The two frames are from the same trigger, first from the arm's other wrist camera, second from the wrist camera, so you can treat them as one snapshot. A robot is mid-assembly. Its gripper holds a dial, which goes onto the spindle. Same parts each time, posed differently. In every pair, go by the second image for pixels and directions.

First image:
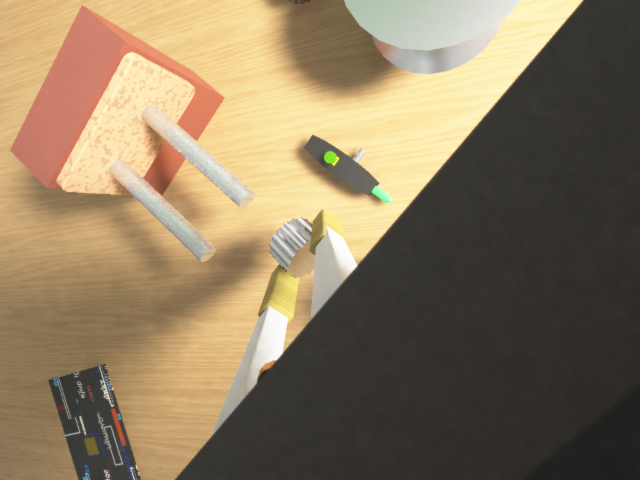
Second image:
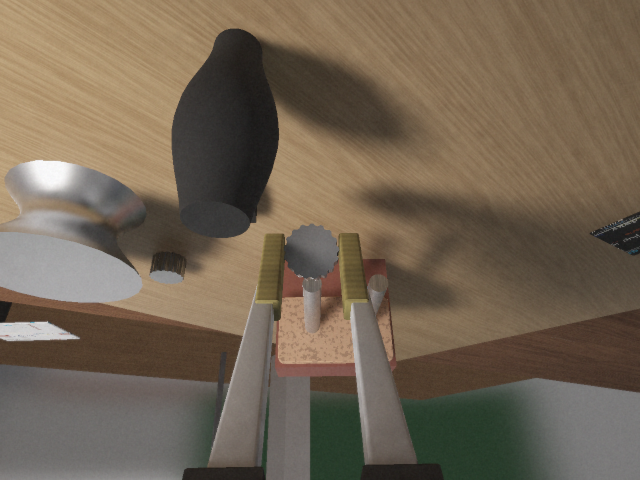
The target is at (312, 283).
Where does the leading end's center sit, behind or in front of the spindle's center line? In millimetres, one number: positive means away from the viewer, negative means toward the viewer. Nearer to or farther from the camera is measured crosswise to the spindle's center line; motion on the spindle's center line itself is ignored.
1.8

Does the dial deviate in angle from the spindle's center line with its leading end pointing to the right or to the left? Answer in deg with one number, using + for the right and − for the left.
3

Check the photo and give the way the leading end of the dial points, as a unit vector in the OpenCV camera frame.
[0.03, 0.16, 0.99]

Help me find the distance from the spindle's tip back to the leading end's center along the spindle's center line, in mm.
24.0

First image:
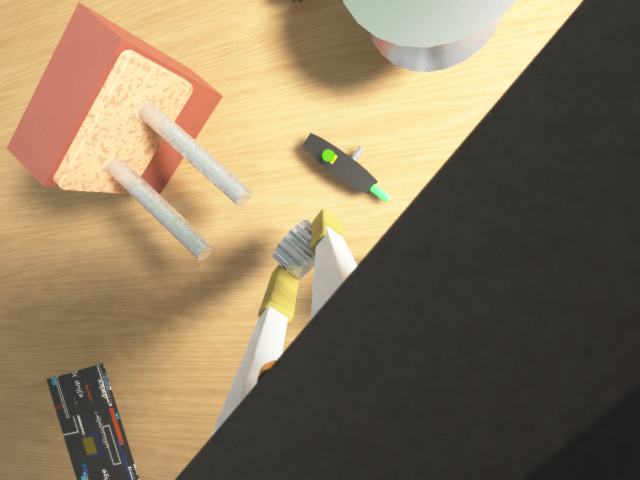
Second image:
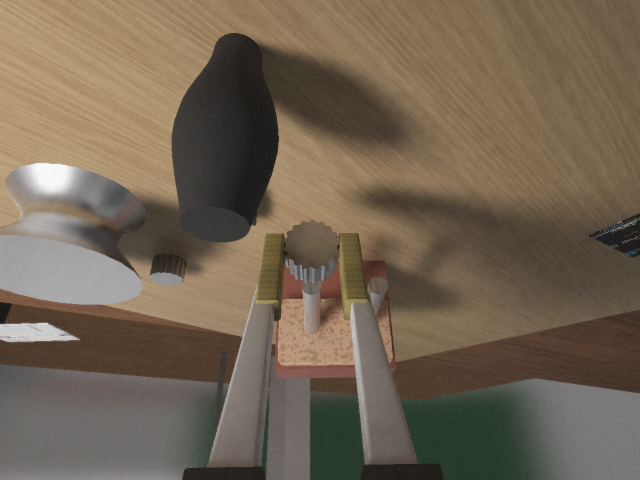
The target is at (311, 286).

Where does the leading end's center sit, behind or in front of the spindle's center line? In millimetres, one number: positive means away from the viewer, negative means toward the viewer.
0.0

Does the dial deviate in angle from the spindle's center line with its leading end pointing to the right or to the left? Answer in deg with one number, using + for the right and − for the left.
0

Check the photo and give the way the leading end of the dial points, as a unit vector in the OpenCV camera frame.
[-0.01, 0.50, 0.87]

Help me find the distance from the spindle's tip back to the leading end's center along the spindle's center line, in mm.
26.0

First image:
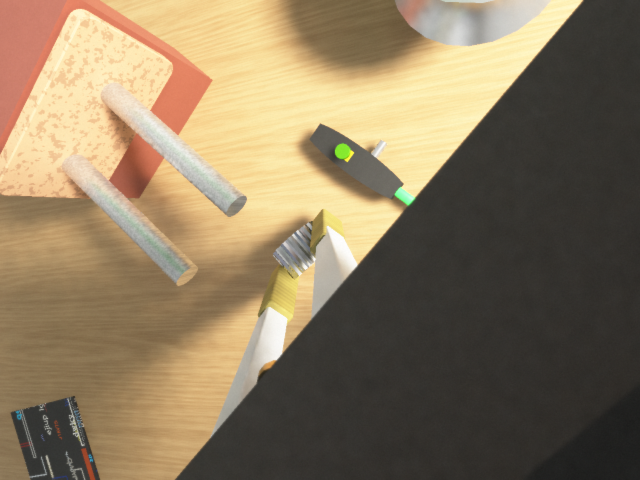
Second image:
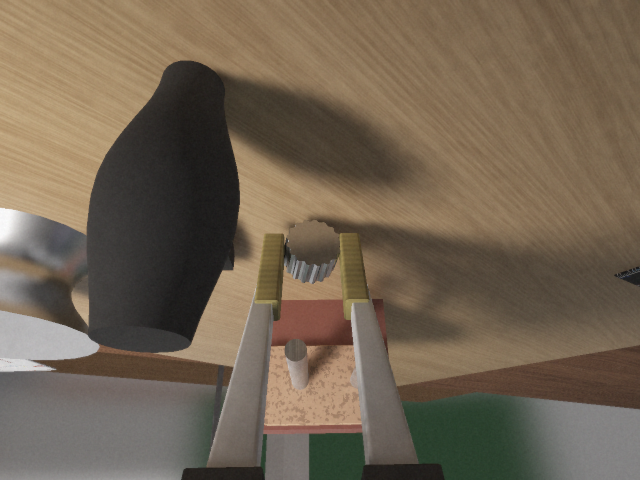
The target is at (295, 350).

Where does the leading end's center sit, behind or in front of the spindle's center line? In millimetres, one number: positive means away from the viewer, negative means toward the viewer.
31.3

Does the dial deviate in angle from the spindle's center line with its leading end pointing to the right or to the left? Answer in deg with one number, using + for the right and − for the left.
-10

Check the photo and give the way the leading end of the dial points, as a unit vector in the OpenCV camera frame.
[-0.17, 0.57, 0.80]

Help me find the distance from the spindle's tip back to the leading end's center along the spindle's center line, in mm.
12.7

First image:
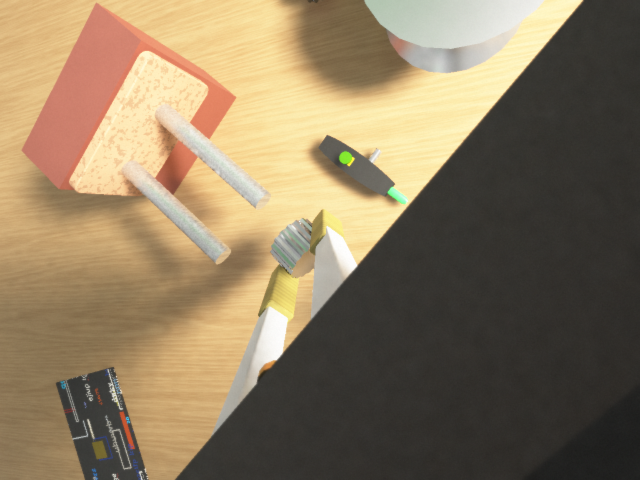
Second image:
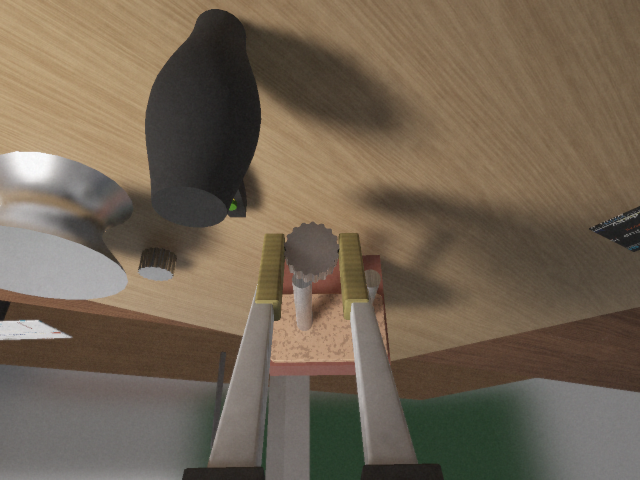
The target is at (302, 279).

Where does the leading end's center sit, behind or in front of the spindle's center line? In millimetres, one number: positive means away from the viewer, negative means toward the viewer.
1.2

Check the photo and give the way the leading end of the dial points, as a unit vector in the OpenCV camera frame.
[-0.02, 0.31, 0.95]

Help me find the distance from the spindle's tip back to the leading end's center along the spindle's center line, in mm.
17.9

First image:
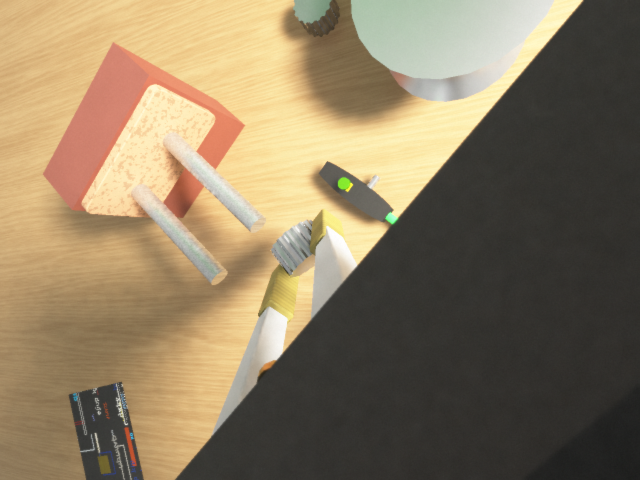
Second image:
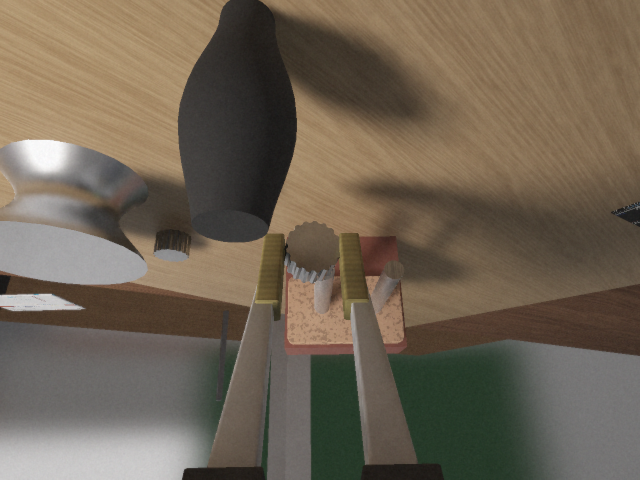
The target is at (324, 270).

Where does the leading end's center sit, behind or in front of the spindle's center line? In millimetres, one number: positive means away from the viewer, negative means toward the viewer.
-0.8

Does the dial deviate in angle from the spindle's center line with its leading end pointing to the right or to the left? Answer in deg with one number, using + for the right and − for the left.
-8

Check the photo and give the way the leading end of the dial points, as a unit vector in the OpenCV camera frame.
[-0.16, 0.40, 0.90]

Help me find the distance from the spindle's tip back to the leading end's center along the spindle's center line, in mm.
15.2
